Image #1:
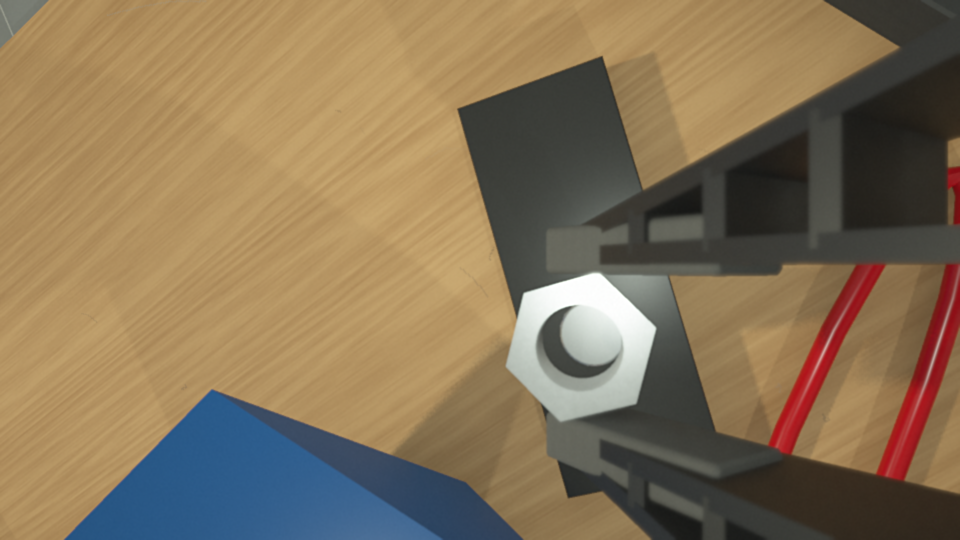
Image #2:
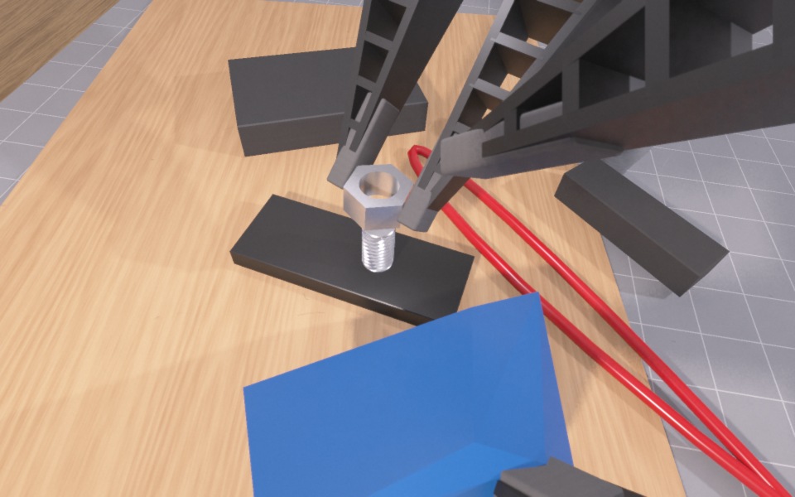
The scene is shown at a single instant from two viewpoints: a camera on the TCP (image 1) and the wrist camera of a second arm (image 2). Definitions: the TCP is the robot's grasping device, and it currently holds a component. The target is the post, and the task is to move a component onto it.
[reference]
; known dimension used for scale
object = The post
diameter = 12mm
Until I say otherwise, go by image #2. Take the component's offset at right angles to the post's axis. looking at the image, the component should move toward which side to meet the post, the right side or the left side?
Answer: the right side
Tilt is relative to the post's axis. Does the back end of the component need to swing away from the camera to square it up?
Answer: No
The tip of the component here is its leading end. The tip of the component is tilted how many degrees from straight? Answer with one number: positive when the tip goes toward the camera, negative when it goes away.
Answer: +2°
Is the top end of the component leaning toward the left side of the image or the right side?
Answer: Right side
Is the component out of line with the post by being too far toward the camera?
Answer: Yes
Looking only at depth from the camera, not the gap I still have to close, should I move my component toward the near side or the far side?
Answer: Toward the far side.
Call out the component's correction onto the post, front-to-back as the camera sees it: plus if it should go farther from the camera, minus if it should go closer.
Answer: +1.1 mm
